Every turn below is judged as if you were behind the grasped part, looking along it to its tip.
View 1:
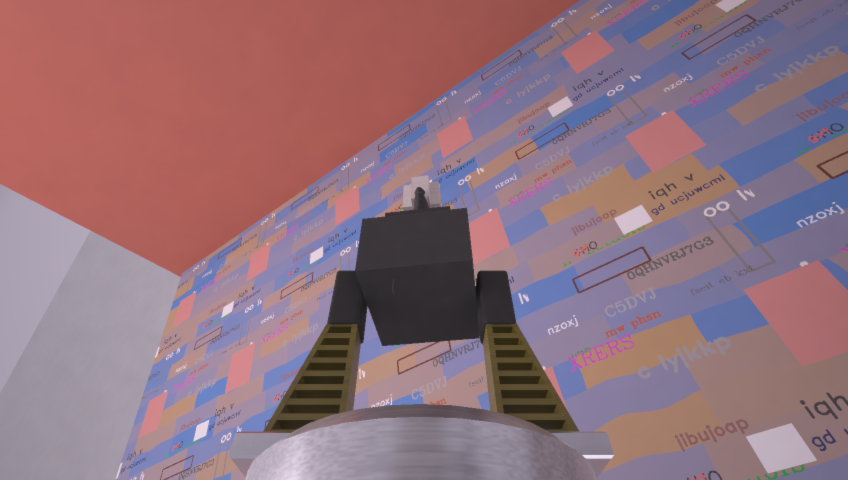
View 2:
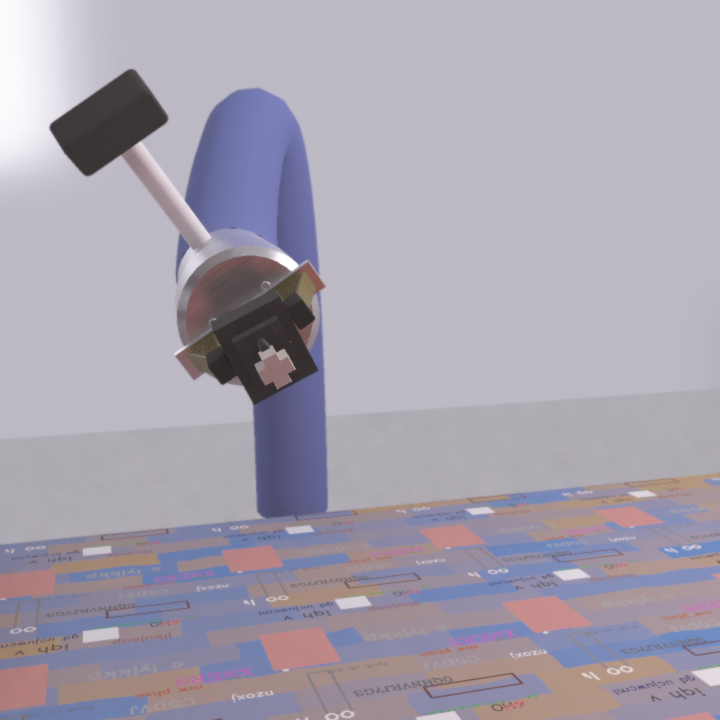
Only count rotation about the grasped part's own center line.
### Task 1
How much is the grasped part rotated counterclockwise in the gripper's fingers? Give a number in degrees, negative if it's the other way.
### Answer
7.8
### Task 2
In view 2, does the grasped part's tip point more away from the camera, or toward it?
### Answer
toward
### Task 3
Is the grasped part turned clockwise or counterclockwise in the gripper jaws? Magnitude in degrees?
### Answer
counterclockwise, 7.8 deg
